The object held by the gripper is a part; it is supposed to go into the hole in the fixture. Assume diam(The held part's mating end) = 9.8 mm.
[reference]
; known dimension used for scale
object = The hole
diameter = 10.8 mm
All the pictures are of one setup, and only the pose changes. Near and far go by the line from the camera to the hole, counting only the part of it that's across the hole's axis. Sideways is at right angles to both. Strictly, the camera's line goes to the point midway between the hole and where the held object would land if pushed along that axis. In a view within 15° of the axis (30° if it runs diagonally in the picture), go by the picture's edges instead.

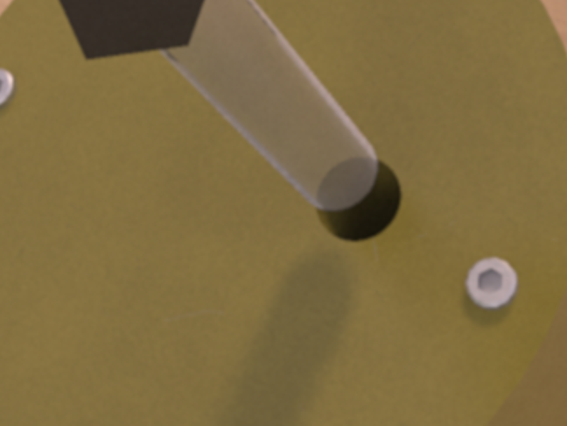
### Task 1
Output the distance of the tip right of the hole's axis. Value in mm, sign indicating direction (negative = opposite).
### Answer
0.4

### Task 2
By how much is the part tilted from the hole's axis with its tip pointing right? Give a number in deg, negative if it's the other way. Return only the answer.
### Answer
0

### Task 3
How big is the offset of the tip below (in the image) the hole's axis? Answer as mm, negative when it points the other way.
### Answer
-0.1

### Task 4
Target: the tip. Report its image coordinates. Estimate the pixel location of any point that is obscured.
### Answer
(338, 172)

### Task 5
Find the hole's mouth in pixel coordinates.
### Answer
(358, 198)

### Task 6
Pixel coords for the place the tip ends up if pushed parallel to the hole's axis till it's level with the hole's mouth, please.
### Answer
(361, 197)

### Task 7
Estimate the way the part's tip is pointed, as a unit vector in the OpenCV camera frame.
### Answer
[0.39, 0.43, 0.82]

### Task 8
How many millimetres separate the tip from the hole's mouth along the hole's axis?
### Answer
8.7 mm

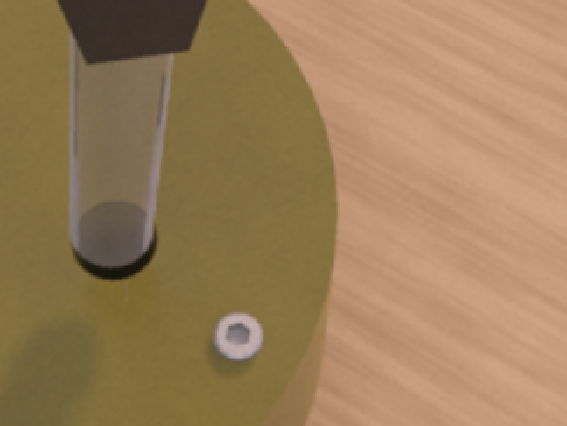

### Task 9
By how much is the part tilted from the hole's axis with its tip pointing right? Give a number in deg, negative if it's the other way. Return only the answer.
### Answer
-6

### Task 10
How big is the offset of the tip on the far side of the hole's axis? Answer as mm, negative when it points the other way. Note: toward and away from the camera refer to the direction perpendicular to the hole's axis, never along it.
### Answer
-3.2

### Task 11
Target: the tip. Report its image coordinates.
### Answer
(111, 231)

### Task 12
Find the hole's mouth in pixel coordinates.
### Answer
(114, 240)

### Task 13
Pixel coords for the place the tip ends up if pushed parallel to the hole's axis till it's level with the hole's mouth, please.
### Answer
(117, 263)

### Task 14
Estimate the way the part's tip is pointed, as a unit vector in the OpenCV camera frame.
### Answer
[-0.07, 0.55, 0.83]

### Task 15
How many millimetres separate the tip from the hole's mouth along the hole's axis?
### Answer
9.4 mm

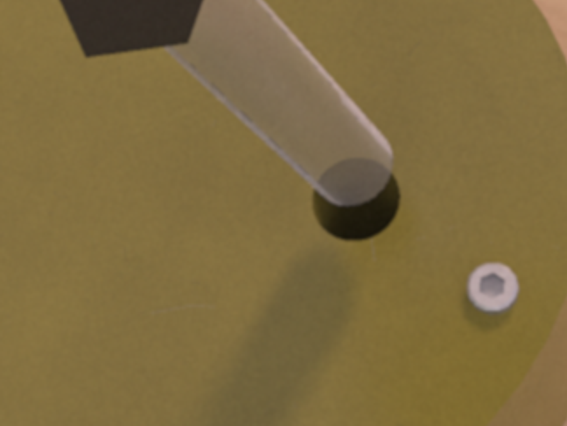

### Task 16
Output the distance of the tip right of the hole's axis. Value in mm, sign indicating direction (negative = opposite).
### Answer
1.5

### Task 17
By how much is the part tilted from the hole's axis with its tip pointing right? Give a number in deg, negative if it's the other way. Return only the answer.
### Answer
9

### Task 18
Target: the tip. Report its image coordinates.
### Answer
(354, 167)

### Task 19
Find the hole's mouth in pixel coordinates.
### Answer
(355, 198)

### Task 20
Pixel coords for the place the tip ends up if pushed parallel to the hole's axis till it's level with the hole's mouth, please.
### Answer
(367, 195)

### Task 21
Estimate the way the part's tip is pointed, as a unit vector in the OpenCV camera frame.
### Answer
[0.42, 0.42, 0.80]

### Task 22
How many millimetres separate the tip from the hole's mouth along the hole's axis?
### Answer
8.8 mm

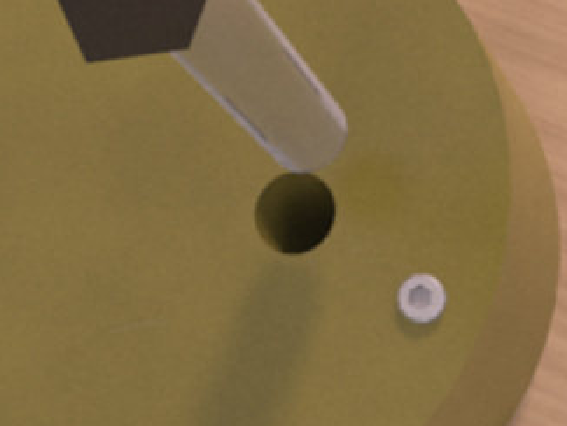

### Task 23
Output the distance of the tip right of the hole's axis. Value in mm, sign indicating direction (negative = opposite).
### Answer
6.2

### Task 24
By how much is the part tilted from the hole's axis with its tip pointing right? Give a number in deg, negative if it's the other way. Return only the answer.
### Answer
-2

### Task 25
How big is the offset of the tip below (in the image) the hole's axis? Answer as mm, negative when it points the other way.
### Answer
-5.9

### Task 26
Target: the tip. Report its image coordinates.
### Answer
(309, 135)

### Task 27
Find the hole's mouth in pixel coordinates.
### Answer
(294, 212)

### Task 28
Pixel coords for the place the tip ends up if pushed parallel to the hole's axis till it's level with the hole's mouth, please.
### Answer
(340, 162)

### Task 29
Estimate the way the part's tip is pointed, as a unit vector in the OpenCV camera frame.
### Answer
[0.34, 0.38, 0.86]

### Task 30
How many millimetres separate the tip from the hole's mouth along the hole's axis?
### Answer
13.1 mm
